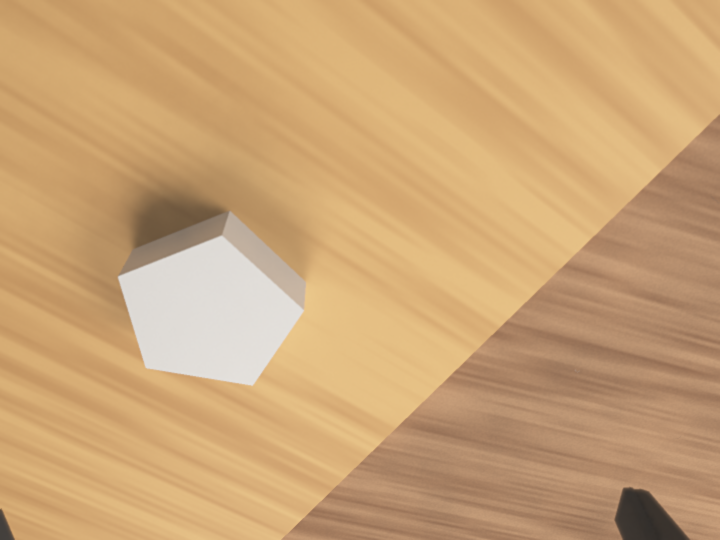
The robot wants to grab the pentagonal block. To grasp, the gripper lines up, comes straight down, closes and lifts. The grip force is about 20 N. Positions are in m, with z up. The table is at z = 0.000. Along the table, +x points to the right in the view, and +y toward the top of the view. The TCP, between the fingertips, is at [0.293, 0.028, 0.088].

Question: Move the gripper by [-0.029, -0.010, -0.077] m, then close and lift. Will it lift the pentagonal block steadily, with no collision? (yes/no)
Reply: yes

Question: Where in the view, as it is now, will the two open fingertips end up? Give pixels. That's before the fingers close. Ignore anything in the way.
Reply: [28, 310] and [399, 300]

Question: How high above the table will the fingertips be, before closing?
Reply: 0.011 m

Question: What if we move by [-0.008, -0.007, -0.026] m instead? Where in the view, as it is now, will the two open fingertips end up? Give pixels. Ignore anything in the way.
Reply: [31, 439] and [522, 423]
